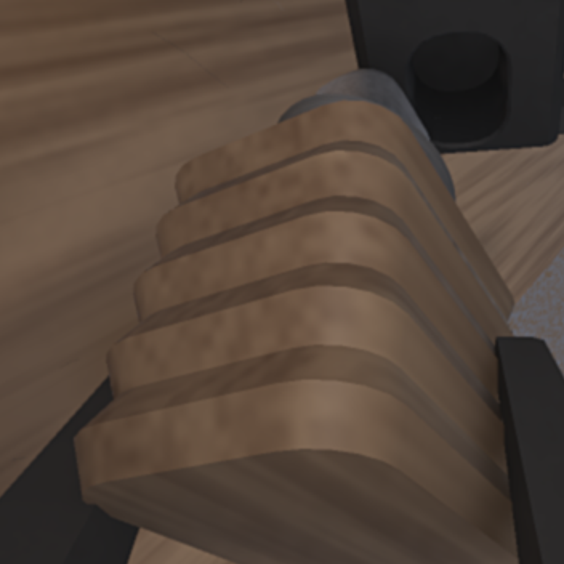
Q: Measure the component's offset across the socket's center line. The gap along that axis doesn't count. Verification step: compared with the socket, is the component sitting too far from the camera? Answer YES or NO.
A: YES

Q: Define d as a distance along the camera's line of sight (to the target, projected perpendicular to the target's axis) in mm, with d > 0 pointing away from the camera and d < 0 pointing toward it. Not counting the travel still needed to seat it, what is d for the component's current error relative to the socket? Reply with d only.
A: 2.0

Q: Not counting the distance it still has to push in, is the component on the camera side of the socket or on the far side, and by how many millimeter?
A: On the far side, 2.0 mm.

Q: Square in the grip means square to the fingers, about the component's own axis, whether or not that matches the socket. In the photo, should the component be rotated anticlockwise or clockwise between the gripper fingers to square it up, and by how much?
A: It should be rotated 25° clockwise between the fingers.

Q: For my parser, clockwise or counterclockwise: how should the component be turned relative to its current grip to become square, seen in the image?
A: clockwise

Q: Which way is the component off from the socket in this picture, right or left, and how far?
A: Left, 15.2 mm

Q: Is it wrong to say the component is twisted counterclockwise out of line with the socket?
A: No

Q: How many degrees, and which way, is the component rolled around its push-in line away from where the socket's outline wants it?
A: 20° counterclockwise.

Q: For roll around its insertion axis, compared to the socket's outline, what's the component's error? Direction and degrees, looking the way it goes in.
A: Counterclockwise 20°
